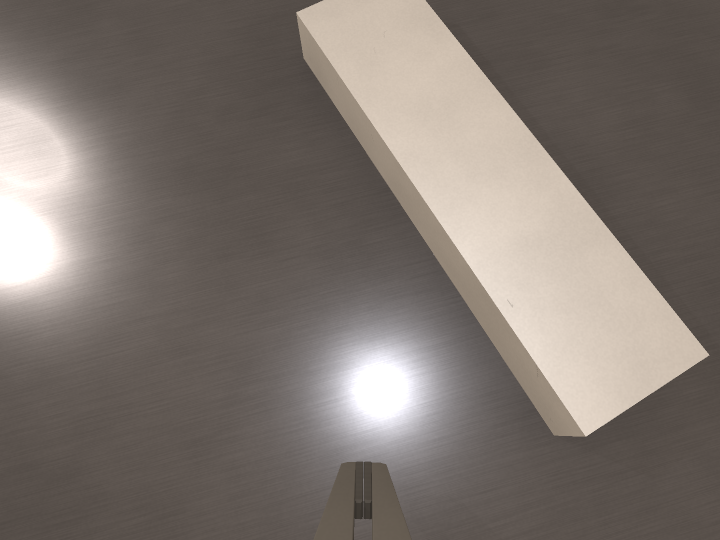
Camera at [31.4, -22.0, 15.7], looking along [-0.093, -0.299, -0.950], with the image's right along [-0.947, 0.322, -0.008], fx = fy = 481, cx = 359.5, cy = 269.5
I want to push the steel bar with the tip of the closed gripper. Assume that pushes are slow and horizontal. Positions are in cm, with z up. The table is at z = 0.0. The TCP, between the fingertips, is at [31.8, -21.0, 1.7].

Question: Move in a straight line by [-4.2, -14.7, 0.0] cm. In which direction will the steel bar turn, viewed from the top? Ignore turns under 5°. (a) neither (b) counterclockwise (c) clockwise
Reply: c

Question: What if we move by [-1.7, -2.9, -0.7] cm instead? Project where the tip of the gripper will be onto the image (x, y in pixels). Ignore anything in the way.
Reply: [386, 349]

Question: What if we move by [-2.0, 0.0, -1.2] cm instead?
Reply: [427, 442]

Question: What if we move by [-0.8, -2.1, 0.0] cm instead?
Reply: [365, 383]

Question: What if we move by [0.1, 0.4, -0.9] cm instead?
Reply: [366, 483]

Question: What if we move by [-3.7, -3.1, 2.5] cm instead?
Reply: [465, 295]
